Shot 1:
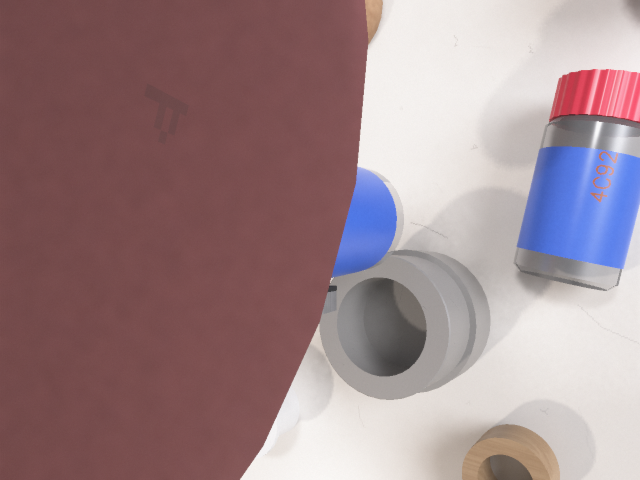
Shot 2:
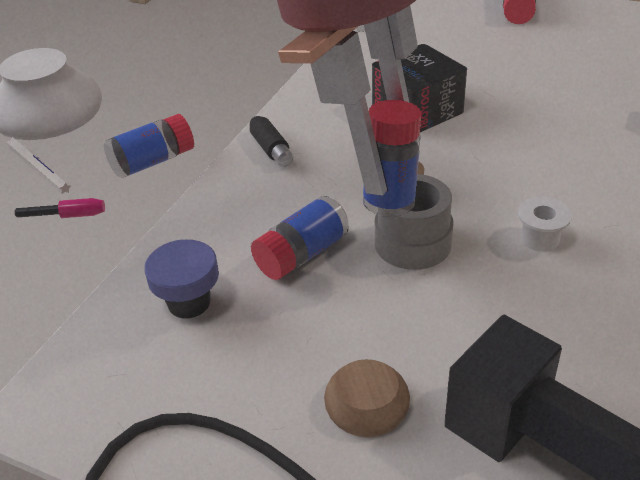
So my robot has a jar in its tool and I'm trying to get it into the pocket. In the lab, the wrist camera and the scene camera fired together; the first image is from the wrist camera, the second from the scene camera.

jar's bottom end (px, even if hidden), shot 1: (359, 219)
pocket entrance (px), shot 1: (379, 326)
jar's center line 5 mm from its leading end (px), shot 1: (350, 219)
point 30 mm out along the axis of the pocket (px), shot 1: (328, 338)
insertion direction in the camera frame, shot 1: [0.53, 0.04, 0.85]
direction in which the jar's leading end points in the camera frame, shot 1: [0.53, -0.05, 0.85]
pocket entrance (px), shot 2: (414, 195)
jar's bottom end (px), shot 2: (388, 204)
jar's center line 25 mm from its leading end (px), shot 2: (391, 166)
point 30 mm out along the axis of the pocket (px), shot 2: (416, 153)
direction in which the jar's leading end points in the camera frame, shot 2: [-0.01, 0.80, 0.60]
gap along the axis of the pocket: 14.8 mm
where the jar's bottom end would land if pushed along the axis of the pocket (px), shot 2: (388, 225)
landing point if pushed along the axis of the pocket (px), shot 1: (381, 222)
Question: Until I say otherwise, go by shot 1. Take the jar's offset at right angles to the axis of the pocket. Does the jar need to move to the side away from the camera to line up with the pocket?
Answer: Yes
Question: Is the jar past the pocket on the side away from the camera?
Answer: No
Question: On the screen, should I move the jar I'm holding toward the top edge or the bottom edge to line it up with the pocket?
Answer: bottom
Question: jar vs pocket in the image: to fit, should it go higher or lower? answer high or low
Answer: low
